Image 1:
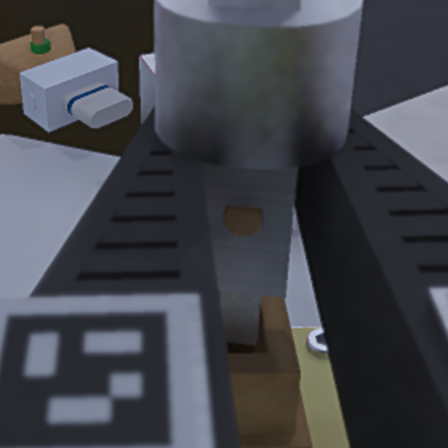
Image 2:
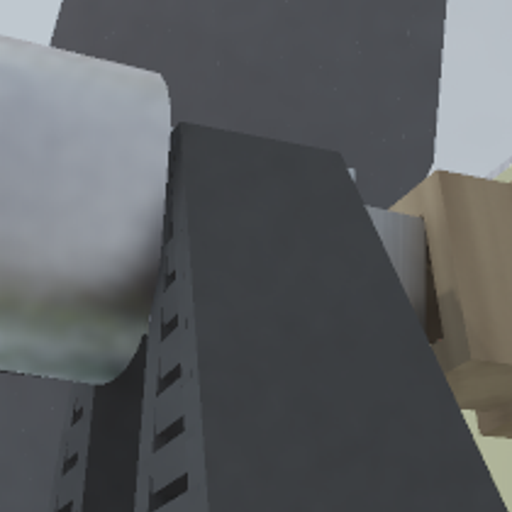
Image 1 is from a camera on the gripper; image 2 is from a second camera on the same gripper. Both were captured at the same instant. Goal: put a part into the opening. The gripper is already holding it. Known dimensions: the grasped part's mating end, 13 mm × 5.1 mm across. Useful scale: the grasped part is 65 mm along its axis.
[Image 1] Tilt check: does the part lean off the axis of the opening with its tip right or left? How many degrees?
left, 1°
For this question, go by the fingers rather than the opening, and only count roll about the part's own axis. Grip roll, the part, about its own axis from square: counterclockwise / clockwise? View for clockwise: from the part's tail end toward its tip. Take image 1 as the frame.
clockwise
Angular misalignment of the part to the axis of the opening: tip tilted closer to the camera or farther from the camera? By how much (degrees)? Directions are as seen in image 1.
closer, 2°
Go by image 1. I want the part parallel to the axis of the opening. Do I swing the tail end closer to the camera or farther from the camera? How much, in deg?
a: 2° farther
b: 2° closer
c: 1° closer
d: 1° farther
b
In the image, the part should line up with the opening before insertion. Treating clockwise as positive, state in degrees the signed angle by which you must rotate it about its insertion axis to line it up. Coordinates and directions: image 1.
-11°
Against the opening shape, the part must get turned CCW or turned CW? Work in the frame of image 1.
CCW
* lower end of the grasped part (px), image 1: (241, 312)
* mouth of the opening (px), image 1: (241, 315)
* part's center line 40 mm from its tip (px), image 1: (255, 48)
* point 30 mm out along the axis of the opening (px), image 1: (249, 131)
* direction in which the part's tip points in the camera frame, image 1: [0.01, 0.89, 0.46]
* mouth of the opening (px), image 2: (416, 285)
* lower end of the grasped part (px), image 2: (411, 283)
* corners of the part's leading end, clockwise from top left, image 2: (398, 233), (424, 221), (425, 337), (398, 345)
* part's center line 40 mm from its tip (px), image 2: (48, 211)
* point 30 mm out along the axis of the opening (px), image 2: (150, 244)
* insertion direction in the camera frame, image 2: [0.94, 0.16, 0.31]
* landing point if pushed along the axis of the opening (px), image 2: (416, 284)
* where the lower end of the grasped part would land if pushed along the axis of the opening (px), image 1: (240, 315)
